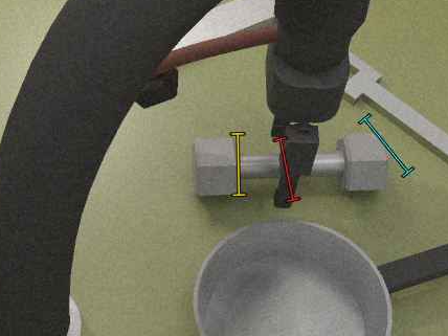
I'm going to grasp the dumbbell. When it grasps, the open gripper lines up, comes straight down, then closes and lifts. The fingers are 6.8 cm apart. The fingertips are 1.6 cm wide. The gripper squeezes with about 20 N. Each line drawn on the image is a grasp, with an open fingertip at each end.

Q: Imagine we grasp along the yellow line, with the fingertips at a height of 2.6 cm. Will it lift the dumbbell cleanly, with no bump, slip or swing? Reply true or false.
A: false
